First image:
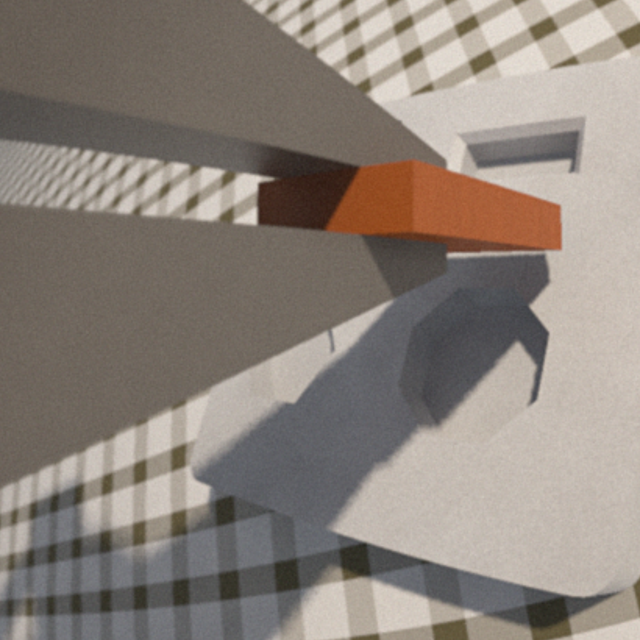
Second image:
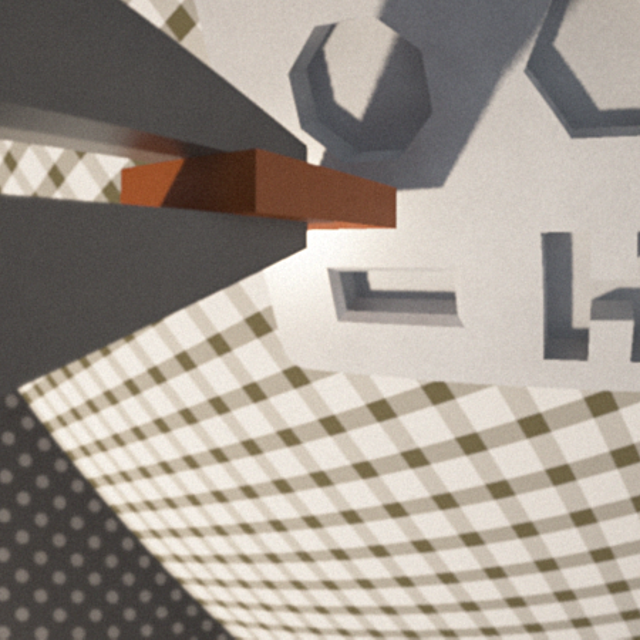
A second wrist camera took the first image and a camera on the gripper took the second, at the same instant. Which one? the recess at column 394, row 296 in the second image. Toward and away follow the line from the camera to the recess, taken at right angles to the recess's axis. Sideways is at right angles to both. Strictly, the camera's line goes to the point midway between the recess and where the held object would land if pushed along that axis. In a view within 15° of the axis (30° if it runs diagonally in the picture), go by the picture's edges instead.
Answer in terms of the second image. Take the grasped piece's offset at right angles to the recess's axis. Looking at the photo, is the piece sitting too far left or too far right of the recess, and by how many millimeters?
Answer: Too far left, 19 mm

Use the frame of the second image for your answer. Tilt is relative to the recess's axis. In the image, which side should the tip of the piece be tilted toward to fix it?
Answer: Left

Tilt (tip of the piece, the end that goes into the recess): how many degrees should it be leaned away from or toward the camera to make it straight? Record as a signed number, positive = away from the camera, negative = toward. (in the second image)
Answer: -17°

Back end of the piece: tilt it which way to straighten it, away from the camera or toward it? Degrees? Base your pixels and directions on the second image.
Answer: Away from the camera, 17°

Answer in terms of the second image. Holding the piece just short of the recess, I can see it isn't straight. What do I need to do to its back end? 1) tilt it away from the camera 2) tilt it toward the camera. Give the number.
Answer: 1

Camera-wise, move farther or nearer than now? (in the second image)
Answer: Farther
